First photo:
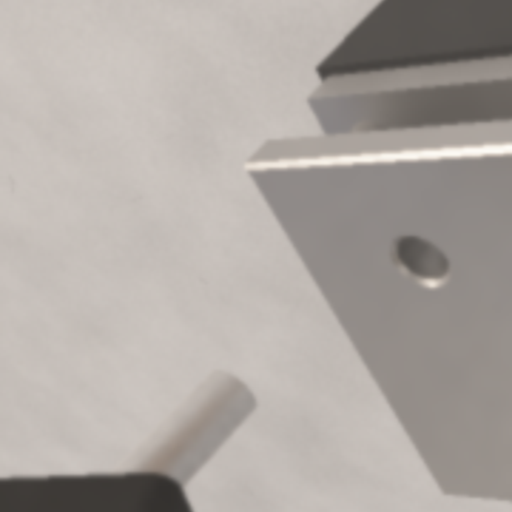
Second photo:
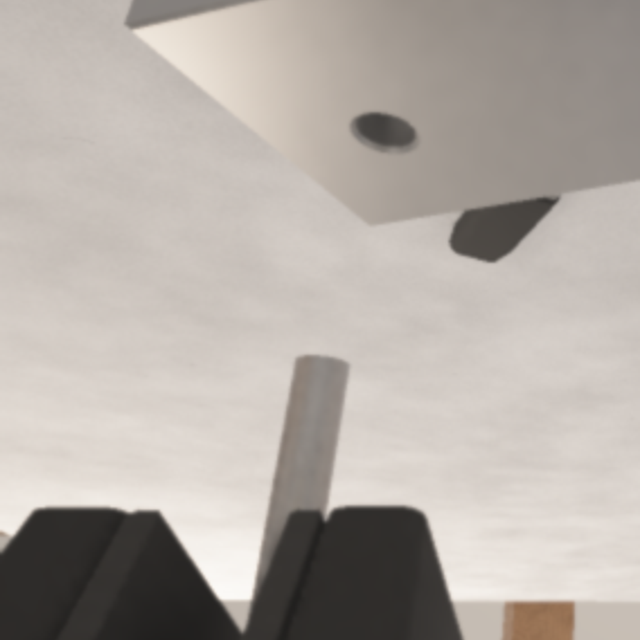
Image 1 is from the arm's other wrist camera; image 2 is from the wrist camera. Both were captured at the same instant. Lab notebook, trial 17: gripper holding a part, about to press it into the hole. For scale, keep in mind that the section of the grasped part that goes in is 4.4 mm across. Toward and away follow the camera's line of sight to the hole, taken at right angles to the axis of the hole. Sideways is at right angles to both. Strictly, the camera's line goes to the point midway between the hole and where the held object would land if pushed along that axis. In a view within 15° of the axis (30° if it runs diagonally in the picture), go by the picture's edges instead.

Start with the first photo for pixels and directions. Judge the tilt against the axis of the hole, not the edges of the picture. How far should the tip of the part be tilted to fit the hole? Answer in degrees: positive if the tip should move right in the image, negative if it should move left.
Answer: -5°

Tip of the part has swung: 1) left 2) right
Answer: 2

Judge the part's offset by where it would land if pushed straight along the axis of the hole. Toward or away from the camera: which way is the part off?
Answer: Toward the camera

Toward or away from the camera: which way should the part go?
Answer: Away from the camera
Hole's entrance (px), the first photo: x=420, y=261
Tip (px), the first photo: x=232, y=391
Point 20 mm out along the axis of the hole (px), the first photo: x=305, y=428
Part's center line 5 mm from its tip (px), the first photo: x=187, y=438
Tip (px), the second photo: x=323, y=362
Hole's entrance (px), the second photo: x=385, y=133
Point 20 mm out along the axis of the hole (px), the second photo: x=353, y=328
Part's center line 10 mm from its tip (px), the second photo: x=303, y=477
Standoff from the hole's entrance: 21 mm
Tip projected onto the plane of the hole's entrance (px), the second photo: x=358, y=163
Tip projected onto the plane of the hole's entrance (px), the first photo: x=366, y=217
